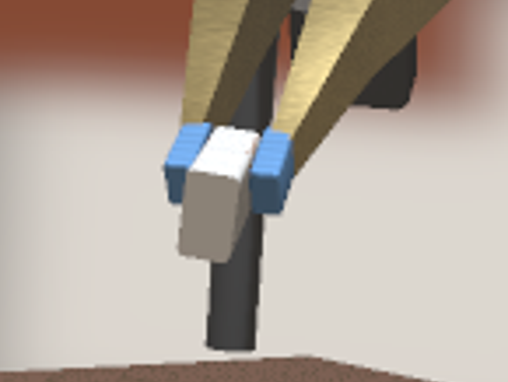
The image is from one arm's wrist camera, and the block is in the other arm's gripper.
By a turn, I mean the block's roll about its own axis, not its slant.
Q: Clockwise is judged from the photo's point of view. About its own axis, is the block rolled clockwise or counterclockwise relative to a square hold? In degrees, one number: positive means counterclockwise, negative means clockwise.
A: -6
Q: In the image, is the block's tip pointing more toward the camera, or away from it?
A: Toward
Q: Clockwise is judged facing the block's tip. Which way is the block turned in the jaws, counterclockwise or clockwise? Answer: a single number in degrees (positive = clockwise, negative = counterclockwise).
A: 6
